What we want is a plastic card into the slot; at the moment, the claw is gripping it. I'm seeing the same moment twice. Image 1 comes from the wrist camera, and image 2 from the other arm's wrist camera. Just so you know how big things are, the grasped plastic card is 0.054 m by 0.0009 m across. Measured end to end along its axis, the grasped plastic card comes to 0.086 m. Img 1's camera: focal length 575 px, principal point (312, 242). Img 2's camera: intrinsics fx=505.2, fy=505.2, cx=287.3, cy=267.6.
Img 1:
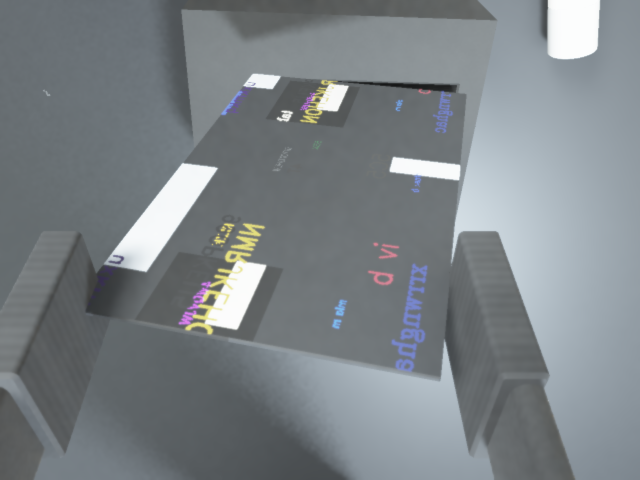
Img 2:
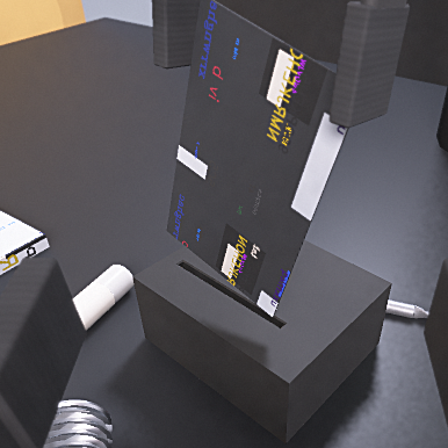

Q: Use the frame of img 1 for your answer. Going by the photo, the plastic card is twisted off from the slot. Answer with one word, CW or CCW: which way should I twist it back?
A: CW

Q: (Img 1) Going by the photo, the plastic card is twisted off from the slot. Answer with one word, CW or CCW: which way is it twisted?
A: CCW

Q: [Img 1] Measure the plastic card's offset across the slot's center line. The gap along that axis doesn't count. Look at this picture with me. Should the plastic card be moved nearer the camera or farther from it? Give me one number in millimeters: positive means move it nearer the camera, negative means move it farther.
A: -6.1 mm

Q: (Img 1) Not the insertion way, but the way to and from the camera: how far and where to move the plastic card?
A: 6.1 mm farther from the camera

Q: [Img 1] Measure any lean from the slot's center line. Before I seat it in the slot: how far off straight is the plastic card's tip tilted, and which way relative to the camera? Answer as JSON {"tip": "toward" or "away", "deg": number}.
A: {"tip": "toward", "deg": 1.5}

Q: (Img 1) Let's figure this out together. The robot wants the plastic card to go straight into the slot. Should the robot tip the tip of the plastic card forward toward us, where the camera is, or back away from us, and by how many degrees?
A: Back away from us, 1.5 degrees.

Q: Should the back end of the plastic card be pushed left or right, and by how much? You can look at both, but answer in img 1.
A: Right, 14.4°

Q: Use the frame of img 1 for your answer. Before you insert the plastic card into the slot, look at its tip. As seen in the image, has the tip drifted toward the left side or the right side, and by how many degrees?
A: The right side, 14.4 degrees

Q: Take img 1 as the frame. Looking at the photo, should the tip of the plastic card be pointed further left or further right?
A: It should be pointed further left.
